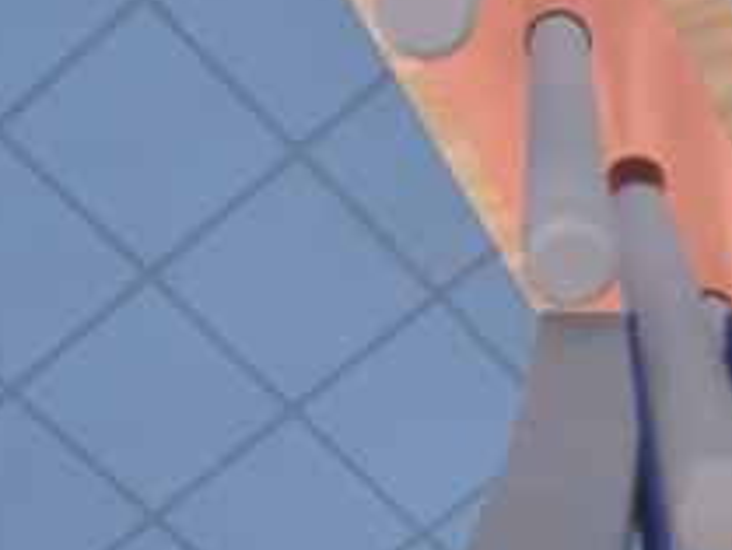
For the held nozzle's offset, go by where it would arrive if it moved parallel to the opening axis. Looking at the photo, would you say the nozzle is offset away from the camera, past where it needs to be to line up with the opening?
No
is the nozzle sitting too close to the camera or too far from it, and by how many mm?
too close to the camera, 2.7 mm
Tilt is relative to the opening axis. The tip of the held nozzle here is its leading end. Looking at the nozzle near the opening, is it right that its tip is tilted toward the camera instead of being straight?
No
